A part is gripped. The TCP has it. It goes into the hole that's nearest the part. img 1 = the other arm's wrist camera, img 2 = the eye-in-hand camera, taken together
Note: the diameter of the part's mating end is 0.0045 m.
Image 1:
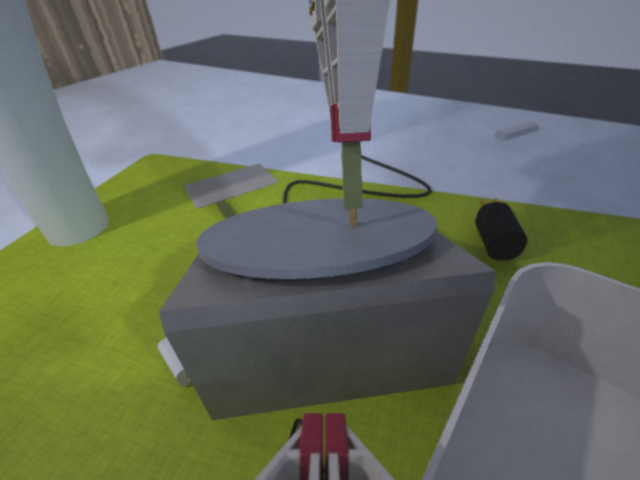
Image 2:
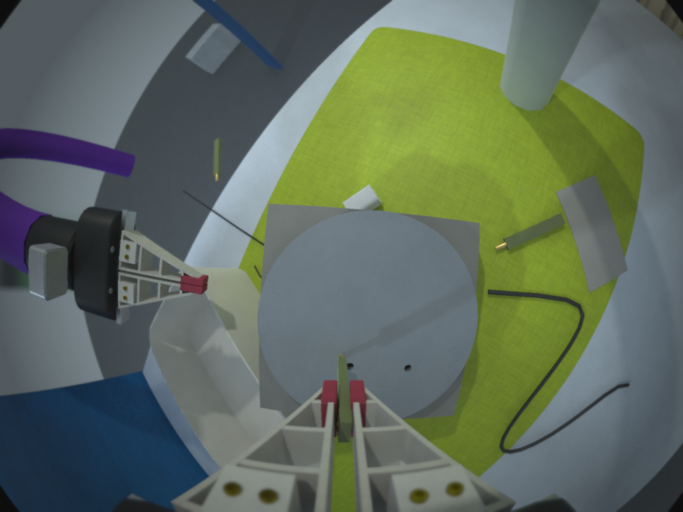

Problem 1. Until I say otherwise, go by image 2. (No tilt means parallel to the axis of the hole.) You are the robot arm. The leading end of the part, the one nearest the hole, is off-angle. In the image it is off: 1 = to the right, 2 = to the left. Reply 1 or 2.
2
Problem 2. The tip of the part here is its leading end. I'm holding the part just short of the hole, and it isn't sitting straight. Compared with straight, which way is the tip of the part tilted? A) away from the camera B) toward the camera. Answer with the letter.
B
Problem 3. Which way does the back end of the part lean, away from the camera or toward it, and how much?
Away from the camera, 2 degrees.
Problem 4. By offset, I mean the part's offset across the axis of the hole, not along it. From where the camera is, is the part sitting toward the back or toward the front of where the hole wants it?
front
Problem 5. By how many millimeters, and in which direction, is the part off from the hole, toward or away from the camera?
7 mm toward the camera
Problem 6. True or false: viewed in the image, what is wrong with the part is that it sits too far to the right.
False
